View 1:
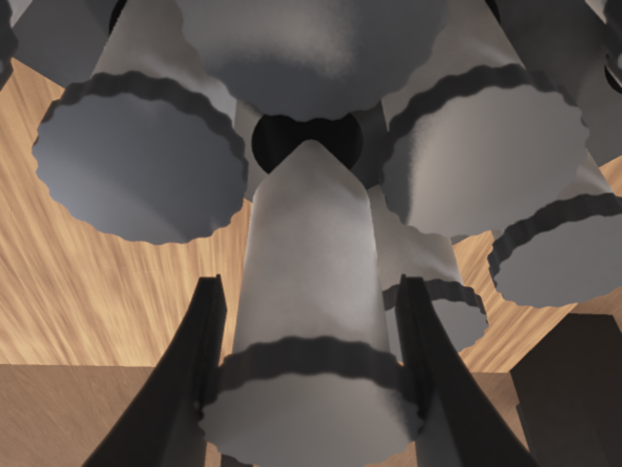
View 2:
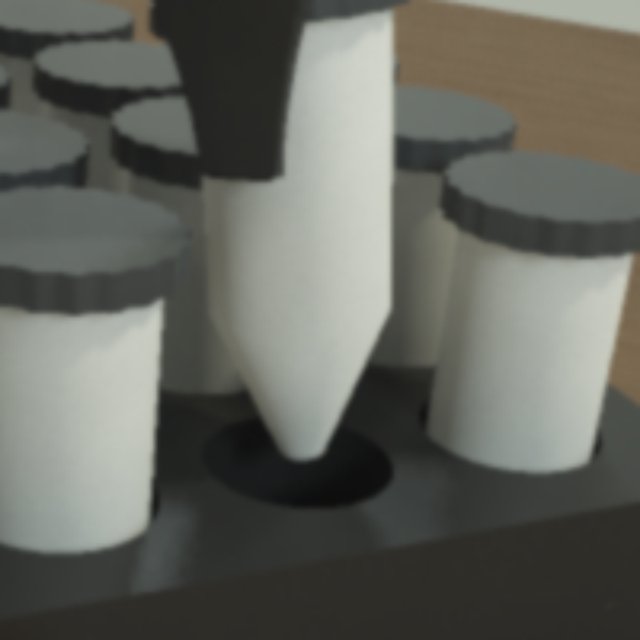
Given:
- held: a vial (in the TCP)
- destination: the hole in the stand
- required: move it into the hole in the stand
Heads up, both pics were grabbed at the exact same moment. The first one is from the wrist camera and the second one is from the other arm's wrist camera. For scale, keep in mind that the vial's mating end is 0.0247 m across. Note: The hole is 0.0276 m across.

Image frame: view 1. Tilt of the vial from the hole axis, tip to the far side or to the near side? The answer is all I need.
Far side
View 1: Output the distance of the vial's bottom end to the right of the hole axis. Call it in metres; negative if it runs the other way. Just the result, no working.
+0.001
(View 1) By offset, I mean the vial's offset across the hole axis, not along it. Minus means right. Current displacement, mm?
-1 mm
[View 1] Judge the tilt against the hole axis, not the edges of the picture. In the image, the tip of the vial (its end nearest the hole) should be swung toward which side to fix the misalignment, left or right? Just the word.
left
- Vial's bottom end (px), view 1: x=311, y=150
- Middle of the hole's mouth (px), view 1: x=307, y=145
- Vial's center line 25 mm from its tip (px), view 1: x=311, y=218
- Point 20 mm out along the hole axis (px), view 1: x=310, y=204
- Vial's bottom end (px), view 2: x=301, y=448
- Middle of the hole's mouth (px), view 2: x=297, y=460
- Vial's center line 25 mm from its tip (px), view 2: x=298, y=286
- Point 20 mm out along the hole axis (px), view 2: x=312, y=333
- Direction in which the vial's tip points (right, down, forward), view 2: [0.06, 0.89, 0.45]
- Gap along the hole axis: 0.002 m
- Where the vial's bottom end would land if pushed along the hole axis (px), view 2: x=300, y=458
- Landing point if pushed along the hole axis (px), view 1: x=310, y=146
